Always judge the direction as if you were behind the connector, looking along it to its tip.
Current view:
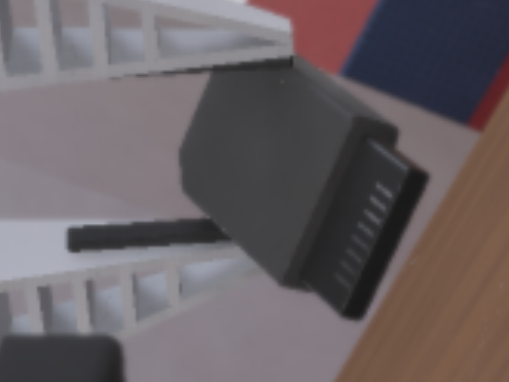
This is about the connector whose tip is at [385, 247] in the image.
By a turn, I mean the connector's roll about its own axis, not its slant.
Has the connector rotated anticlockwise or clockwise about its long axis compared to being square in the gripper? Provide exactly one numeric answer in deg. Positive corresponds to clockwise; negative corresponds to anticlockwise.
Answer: -29.3
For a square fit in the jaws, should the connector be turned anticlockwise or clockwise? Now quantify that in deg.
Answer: 29.3° clockwise
